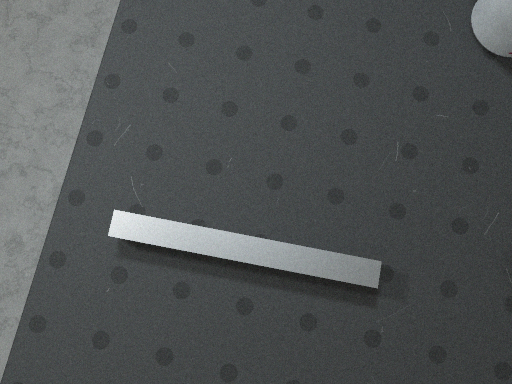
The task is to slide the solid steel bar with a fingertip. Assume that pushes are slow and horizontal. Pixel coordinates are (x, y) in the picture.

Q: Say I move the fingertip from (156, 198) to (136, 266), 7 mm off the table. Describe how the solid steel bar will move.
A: It slides, and turns counterclockwise by about 20° (seen from above).
